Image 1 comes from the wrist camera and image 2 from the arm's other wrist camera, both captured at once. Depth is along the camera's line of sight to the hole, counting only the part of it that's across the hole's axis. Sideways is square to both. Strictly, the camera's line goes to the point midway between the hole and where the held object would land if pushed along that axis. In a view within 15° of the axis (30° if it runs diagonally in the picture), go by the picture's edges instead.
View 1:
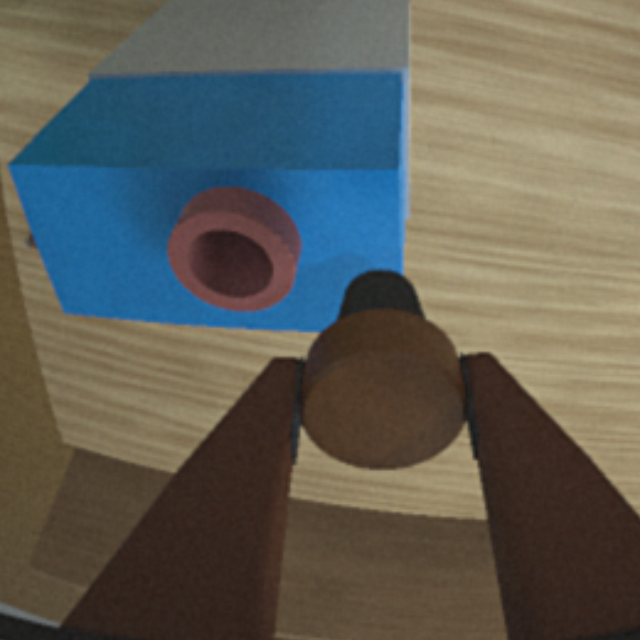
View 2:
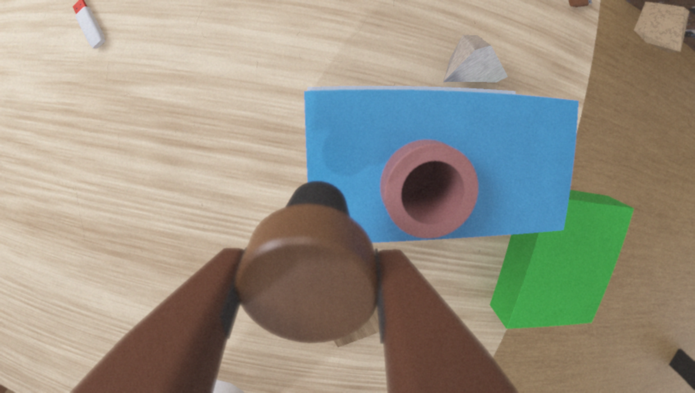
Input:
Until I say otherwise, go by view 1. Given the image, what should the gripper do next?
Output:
Tilt the held plug's back end 10.9° further from the camera, pivoting on its tip. Shift the held plug 39.2 mm to the left and 10.1 mm further from the camera. Then push it straight in.
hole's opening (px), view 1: [229, 265]
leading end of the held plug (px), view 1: [380, 300]
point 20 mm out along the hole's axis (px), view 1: [211, 317]
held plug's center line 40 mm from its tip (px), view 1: [383, 412]
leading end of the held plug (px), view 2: [318, 206]
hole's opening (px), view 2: [433, 193]
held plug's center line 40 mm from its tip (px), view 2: [306, 293]
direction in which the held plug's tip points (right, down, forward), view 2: [0.00, -0.46, 0.89]
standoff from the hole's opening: 11.7 mm
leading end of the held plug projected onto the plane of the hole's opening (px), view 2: [318, 196]
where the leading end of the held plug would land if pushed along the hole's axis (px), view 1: [382, 269]
